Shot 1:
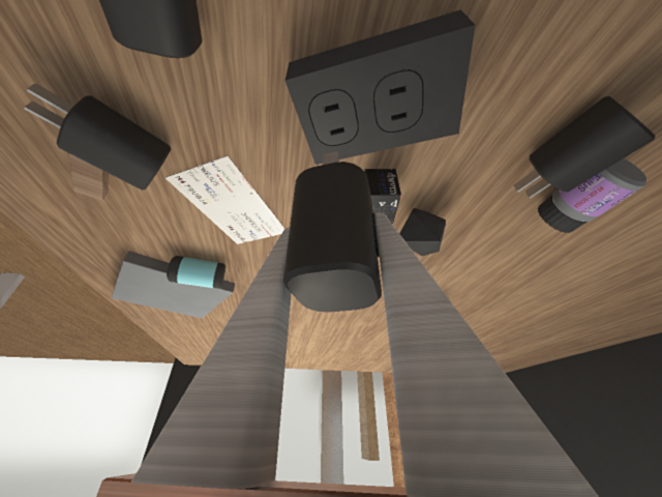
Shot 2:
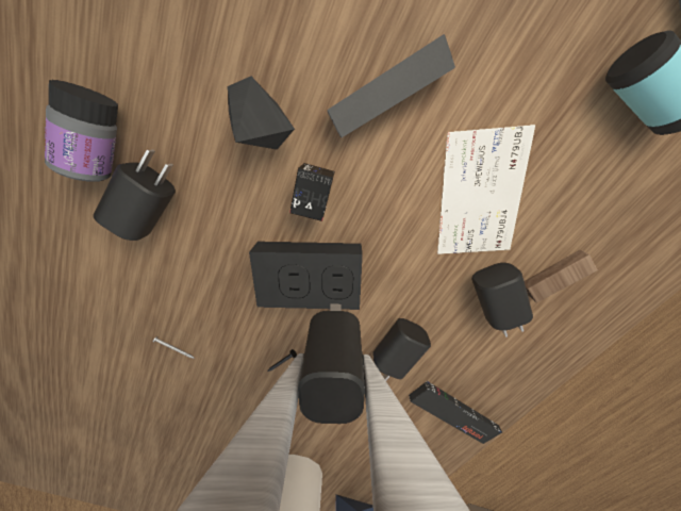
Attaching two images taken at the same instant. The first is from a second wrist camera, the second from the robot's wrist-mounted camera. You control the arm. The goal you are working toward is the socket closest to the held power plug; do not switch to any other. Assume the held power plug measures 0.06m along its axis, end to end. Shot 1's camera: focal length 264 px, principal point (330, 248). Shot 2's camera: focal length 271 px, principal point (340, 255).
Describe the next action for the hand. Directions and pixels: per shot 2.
It's lined up and straight, so guide it straight in.
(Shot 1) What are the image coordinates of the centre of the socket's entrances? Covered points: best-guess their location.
(334, 120)
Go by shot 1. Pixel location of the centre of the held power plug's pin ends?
(334, 166)
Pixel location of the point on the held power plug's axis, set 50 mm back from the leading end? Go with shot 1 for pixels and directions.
(334, 265)
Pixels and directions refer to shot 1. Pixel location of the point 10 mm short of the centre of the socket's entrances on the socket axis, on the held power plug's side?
(334, 131)
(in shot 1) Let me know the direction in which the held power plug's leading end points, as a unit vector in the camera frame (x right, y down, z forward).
[0.01, -0.82, 0.57]
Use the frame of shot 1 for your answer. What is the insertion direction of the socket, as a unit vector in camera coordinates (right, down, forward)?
[0.00, -0.82, 0.57]
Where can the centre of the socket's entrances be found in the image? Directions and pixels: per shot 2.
(337, 283)
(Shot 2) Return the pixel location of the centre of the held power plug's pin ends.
(335, 313)
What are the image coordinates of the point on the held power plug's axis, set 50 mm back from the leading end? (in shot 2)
(332, 381)
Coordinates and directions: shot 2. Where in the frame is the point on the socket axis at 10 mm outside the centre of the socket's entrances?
(337, 290)
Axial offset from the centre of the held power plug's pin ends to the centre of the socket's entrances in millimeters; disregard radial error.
36.4 mm
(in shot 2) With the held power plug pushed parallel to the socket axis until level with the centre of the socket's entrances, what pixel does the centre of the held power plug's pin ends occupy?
(337, 282)
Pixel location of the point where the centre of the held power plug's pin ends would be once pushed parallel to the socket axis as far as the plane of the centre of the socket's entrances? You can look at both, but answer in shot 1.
(334, 120)
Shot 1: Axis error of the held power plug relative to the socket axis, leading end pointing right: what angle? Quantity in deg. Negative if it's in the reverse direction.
+0.5
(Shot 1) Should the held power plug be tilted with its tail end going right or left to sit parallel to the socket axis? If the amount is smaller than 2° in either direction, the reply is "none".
none
